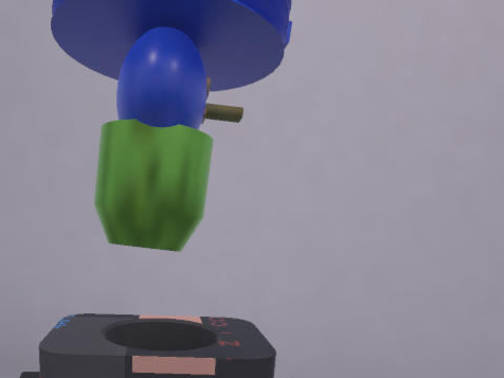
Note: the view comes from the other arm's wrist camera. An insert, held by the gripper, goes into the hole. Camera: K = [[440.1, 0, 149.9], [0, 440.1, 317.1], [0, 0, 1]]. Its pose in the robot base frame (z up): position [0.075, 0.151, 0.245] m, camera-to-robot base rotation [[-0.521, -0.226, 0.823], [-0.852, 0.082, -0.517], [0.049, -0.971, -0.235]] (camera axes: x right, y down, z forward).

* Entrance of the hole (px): (161, 332)
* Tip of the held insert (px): (144, 247)
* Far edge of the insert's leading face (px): (145, 247)
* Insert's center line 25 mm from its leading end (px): (155, 152)
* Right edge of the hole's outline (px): (217, 333)
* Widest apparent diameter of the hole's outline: 114 px
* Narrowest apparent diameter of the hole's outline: 31 px
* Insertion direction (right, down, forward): [-0.02, 0.97, 0.24]
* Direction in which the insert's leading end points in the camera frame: [-0.12, 0.98, 0.16]
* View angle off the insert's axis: 89.5 deg
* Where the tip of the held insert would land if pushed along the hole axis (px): (143, 336)
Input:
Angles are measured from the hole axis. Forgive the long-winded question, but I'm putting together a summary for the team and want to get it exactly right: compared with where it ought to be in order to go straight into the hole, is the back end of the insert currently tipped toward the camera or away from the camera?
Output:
Away
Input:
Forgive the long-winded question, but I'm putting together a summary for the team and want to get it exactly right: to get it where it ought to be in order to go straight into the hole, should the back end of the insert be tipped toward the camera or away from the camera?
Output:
Toward
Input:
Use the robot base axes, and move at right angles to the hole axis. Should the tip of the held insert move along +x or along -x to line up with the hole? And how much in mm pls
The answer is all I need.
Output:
1.2 mm +x
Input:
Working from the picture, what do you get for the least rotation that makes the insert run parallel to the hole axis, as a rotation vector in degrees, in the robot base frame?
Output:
[-7, -1, 0]
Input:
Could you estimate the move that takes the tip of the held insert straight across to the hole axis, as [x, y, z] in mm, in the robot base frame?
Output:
[1.2, -7.0, 0.1]
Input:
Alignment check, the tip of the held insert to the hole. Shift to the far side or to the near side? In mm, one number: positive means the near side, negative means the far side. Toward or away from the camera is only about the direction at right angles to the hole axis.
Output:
-4.7
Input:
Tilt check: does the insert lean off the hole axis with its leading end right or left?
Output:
Left
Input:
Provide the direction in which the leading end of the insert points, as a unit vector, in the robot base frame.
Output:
[-0.03, 0.09, -1.00]
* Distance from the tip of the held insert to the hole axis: 7.1 mm
